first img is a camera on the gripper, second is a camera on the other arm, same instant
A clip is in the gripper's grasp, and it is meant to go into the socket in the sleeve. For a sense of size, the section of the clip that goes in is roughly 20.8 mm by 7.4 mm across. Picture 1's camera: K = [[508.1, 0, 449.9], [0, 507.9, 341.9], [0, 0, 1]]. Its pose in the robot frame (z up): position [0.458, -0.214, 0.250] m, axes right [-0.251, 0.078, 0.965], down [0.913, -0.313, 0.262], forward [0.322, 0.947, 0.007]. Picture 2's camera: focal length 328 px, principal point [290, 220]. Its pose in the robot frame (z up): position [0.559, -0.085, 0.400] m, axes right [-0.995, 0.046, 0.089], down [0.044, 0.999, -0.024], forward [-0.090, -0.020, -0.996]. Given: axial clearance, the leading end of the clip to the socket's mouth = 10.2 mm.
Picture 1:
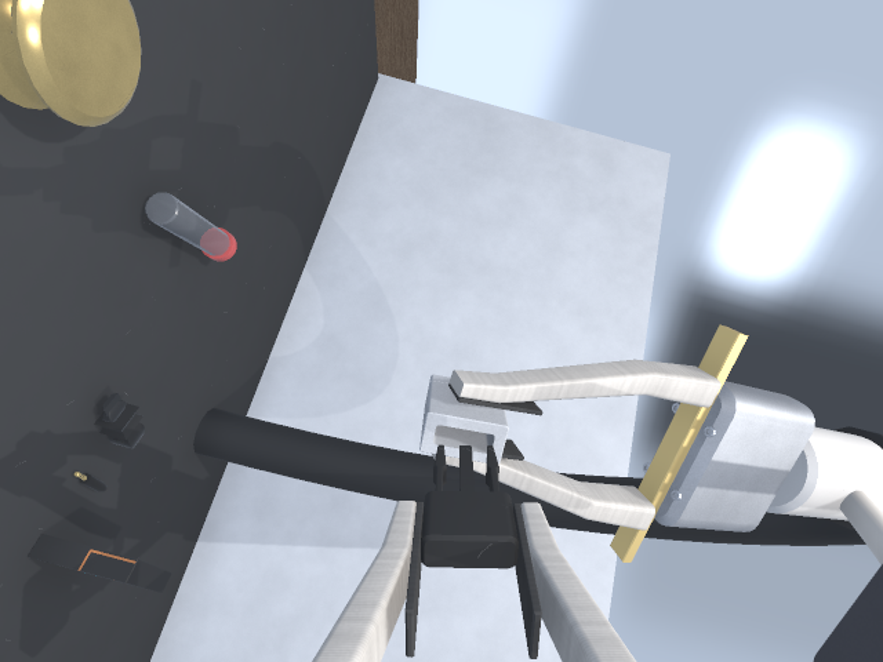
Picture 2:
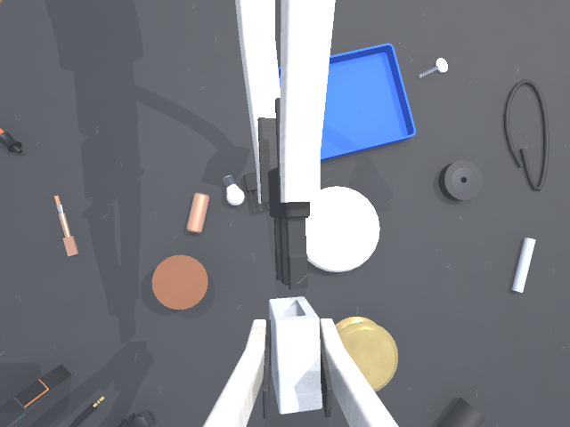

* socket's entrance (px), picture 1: [463, 439]
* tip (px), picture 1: [465, 454]
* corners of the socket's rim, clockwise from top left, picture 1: [436, 424], [495, 435], [490, 454], [432, 444]
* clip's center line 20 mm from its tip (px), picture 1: [466, 489]
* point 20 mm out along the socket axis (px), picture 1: [465, 471]
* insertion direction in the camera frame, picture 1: [0.01, -0.33, 0.94]
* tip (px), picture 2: [291, 283]
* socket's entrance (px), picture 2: [291, 307]
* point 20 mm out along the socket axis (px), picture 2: [289, 259]
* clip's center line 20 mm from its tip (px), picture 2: [289, 234]
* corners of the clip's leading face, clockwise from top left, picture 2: [276, 279], [292, 277], [308, 287], [290, 289]
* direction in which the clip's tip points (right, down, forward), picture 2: [0.04, 1.00, 0.05]
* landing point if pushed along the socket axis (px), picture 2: [292, 307]
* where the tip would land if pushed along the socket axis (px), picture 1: [464, 439]
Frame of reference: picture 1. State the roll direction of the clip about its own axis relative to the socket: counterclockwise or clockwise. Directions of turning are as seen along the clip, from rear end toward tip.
counterclockwise
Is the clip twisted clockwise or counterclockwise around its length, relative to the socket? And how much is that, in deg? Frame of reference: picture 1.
10° counterclockwise
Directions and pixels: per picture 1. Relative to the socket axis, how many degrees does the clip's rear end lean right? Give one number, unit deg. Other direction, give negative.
0
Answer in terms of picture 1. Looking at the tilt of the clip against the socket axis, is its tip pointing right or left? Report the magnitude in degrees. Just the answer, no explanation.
0°
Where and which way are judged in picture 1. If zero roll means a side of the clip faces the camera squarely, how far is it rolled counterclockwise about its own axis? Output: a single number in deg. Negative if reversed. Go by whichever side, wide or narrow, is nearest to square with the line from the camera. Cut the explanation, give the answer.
-3
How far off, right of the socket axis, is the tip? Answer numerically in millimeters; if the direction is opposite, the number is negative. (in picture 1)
0.3
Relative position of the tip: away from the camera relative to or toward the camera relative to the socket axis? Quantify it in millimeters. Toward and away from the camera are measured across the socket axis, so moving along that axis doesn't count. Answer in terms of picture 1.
0.1 mm toward
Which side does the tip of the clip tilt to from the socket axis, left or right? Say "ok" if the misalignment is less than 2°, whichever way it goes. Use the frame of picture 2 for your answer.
ok
